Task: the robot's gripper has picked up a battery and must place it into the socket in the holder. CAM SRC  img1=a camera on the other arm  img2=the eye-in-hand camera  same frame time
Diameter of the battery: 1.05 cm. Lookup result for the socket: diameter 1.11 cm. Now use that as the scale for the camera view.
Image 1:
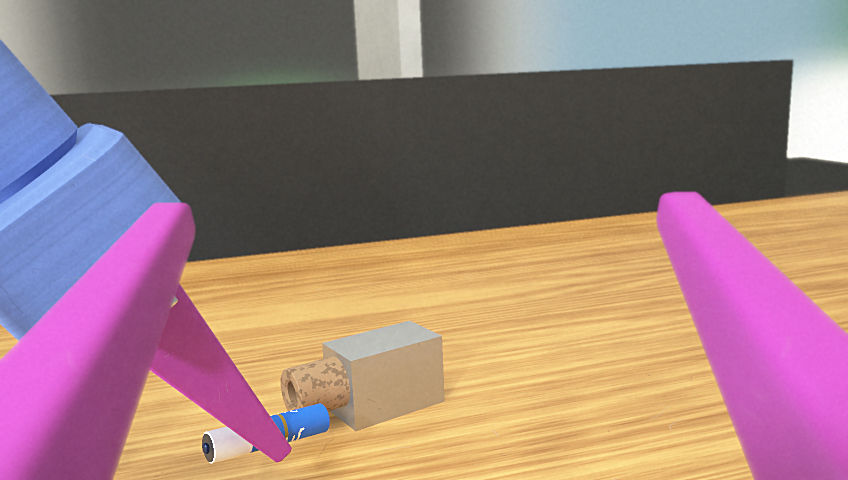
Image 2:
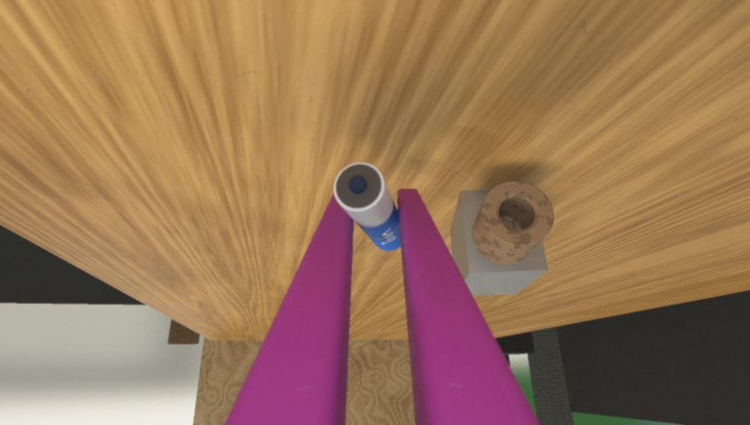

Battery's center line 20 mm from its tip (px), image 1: [273, 430]
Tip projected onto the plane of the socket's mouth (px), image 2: [389, 238]
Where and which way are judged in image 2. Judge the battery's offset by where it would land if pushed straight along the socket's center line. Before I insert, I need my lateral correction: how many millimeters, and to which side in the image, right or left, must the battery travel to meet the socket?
35 mm, right
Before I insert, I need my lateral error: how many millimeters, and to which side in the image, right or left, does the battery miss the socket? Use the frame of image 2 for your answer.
35 mm, left
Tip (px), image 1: [322, 417]
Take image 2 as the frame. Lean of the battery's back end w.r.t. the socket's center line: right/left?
Left
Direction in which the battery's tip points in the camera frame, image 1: [0.78, -0.08, 0.62]
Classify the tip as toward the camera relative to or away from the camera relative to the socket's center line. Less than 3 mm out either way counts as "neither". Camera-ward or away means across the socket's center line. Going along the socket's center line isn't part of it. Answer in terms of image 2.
Toward
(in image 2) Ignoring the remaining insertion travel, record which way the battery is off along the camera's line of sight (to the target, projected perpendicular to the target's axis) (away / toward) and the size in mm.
Toward, 20 mm
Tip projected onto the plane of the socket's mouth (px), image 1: [332, 414]
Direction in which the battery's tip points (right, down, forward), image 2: [0.17, 0.27, 0.95]
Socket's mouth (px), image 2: [517, 212]
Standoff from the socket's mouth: 4 mm
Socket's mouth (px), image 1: [290, 394]
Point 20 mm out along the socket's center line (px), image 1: [244, 408]
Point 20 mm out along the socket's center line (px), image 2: [535, 184]
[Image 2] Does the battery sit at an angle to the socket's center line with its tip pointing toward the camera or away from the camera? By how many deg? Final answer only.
7.1° away
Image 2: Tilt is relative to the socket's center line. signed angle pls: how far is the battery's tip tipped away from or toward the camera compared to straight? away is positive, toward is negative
+7.1°
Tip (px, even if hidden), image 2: [389, 234]
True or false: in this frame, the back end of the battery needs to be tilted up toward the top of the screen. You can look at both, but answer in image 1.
False
